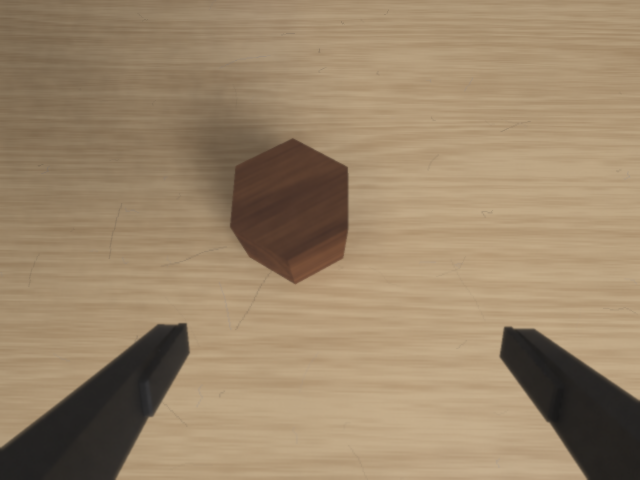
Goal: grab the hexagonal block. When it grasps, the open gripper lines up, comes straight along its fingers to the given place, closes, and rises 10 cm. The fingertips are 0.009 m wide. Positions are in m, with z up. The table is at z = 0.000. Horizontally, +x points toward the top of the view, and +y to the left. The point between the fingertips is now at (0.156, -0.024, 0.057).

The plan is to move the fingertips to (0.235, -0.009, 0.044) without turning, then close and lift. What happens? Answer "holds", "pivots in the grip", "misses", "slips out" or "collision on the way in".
misses

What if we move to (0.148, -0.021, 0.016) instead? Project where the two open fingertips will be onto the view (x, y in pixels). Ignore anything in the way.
(213, 367) and (445, 370)

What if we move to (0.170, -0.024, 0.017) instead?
(227, 307) and (449, 309)

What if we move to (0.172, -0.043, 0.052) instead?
(263, 279) and (552, 282)

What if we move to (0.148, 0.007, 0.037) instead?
(106, 367) and (375, 371)

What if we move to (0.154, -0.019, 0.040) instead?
(189, 348) and (460, 351)

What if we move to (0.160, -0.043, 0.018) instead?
(275, 334) and (505, 336)
